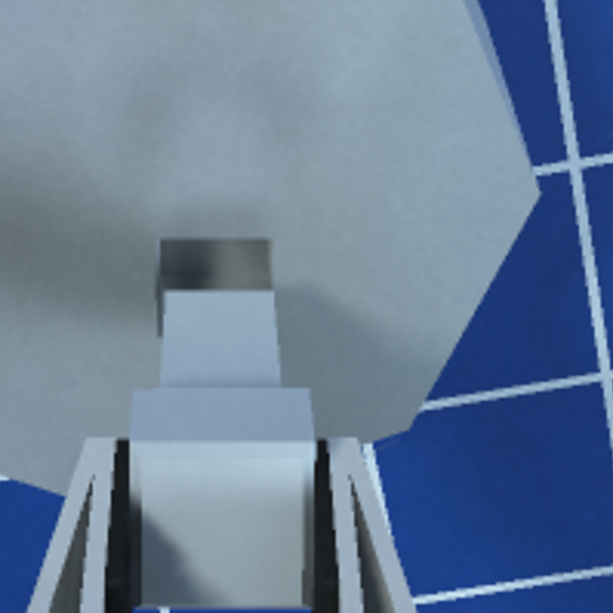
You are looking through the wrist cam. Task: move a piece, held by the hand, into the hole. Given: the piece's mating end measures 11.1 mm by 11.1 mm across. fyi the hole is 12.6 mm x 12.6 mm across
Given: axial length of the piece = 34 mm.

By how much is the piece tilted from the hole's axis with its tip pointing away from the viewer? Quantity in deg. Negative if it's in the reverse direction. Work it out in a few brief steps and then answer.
Tip at x=219, y=341
30 mm back along its center line: x=221, y=504
If it were straight, that would be at x=218, y=556
The difference has a component of 47.8 px toward the viewer
At about 9.13 px/mm, that's 47.8 / 9.13 = 5.2 mm
Its tail end leans asin(5.2 / 30) = 10° that way, so its tip points away from the viewer
Final answer: +10
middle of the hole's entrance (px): x=214, y=288
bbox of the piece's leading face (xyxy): [165, 290, 273, 390]
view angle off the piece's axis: 27 deg
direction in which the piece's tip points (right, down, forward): [-0.01, -0.20, 0.98]
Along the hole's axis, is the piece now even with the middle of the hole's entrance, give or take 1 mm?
no
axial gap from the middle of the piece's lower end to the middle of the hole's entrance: 9.1 mm
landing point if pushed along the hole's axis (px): x=219, y=288
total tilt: 10 deg
